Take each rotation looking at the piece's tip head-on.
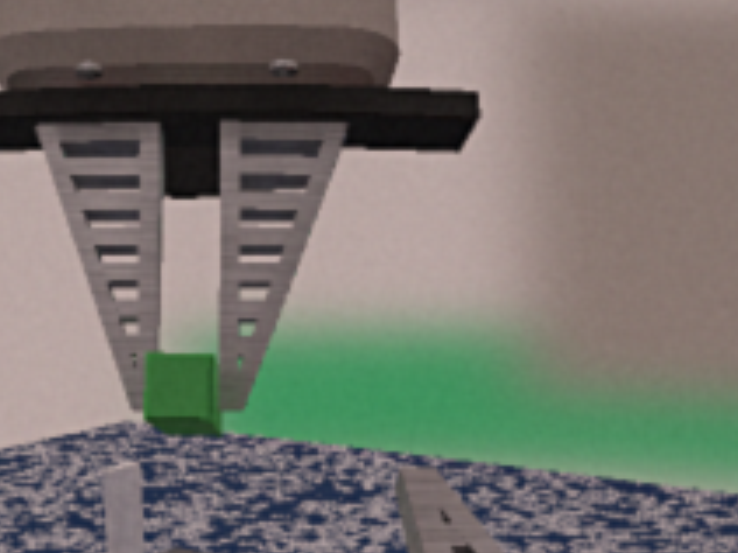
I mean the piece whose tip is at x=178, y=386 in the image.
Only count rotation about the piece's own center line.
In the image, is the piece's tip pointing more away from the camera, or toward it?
toward
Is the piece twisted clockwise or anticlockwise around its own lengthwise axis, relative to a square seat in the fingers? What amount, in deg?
clockwise, 0.8°
